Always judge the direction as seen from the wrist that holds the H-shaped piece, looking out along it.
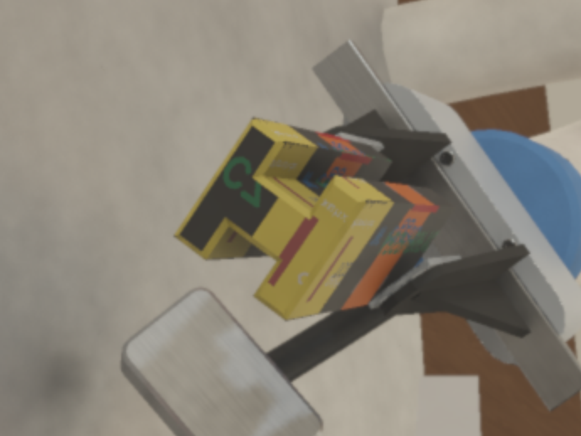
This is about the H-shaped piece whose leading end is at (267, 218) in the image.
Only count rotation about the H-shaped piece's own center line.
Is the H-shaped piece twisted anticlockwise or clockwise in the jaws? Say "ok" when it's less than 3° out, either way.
Clockwise
